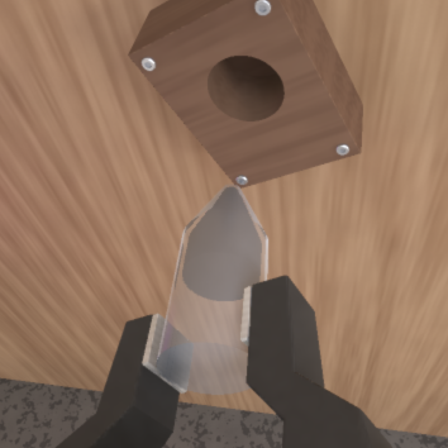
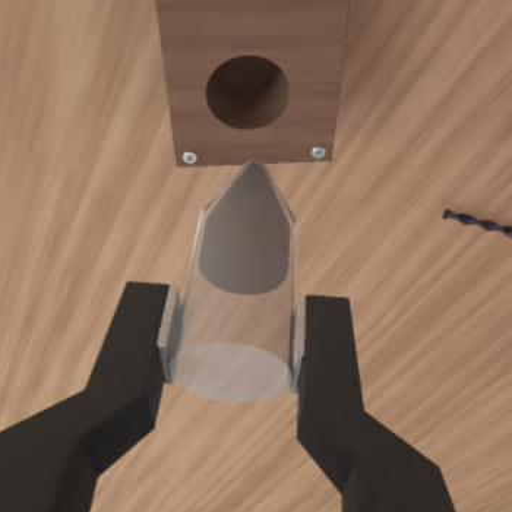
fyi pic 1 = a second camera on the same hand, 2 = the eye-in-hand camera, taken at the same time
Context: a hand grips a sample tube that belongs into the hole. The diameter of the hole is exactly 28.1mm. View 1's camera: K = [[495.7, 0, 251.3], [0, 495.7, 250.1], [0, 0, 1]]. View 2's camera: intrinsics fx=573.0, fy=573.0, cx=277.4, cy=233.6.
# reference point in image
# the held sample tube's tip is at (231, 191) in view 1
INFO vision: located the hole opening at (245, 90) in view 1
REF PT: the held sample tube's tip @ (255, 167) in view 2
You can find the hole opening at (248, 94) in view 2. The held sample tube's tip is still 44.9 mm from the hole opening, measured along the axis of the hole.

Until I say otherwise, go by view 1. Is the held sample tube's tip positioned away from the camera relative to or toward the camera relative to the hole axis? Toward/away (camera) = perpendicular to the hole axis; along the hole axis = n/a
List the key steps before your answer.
View 1: tip at (231, 191), hole at (245, 90)
View 2: tip at (255, 167), hole at (248, 94)
Let g be the gap along the axis, d the offset away from view 1's camera, and s the offset to the right in view 1
s ≈ 3.6 mm
In view 1 it looks 30.1 mm out along the axis: 0.62 g + 0.78 d - 0.01 s = 30.1
In view 2 it looks 19.5 mm out along the axis: 0.52 g - 0.58 d - 0.63 s = 19.5
Solving: g = 45.0 mm, d = 2.8 mm
Final answer: Away
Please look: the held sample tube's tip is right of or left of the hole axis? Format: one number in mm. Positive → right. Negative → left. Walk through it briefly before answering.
Tip at (231, 191), hole at (245, 90)
Gap along the axis ≈ 44.9 mm
Pushed straight in, it lands at (253, 99)
Its miss has a component of 9.9 px right
Scale that way ≈ 2.78 px/mm
Offset = 9.9 / 2.78 = 3.6 mm
Final answer: 3.6
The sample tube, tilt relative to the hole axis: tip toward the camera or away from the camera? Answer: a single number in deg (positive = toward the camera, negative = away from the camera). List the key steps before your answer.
Tip at (231, 191)
50 mm back along its center line: (215, 326)
If it were straight, that would be at (197, 336)
The difference has a component of 11.9 px toward the camera
At about 1.66 px/mm, that's 11.9 / 1.66 = 7.2 mm
Its back end leans asin(7.2 / 50) = 8° that way, so its tip points away from the camera
Final answer: -8
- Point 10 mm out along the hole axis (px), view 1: (240, 108)
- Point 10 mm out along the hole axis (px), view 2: (250, 111)
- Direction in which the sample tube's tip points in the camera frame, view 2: [0.05, -0.74, 0.67]
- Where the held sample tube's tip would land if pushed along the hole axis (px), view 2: (245, 82)
